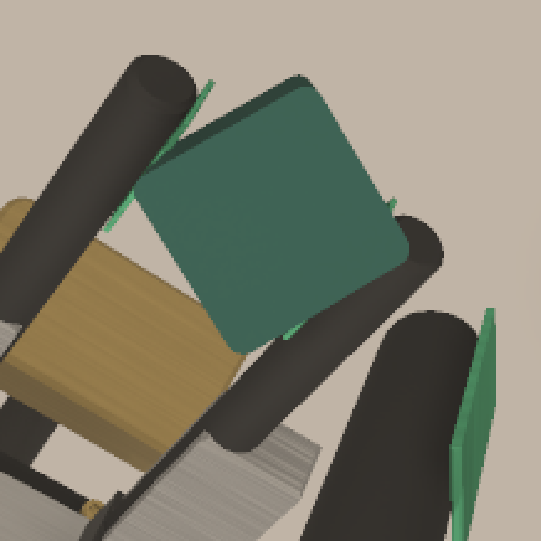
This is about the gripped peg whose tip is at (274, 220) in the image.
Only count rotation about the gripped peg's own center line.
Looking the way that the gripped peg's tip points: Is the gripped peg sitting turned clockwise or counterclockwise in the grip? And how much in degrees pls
counterclockwise, 25.9°

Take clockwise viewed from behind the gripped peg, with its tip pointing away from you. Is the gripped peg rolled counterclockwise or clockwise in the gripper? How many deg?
counterclockwise, 25.9°

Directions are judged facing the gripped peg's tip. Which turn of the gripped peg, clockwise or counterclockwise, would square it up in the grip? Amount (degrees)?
counterclockwise, 25.9°

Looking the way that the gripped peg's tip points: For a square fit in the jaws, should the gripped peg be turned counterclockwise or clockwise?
clockwise
